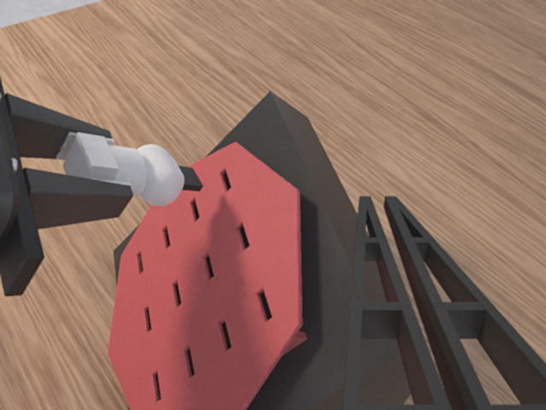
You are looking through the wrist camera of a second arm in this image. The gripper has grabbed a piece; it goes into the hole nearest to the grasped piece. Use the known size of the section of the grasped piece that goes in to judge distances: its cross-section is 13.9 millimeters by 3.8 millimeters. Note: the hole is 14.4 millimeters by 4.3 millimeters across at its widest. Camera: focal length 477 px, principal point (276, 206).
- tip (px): (196, 179)
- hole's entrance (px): (225, 180)
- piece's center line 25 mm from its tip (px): (153, 174)
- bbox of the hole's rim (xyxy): [219, 168, 230, 192]
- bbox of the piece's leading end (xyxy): [190, 168, 203, 191]
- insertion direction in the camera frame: [0.67, 0.30, 0.68]
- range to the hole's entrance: 25.8 cm
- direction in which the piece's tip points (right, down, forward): [0.69, 0.05, 0.73]
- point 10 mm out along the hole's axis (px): (210, 173)
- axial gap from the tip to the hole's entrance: 17.7 mm
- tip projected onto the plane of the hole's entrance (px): (222, 190)
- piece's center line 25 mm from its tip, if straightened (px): (155, 161)

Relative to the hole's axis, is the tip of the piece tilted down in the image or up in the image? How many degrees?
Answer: 14 deg up

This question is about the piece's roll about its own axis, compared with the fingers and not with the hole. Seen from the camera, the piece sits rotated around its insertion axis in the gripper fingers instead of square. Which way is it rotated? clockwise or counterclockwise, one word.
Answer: counterclockwise

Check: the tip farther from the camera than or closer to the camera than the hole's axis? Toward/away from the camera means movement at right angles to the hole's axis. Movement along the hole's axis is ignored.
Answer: closer

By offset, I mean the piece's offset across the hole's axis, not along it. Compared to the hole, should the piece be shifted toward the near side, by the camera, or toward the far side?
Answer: Toward the far side, 2.0 mm.

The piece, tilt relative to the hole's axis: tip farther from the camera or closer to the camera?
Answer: farther

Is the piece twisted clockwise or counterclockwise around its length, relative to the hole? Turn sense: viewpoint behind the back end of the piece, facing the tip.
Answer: counterclockwise
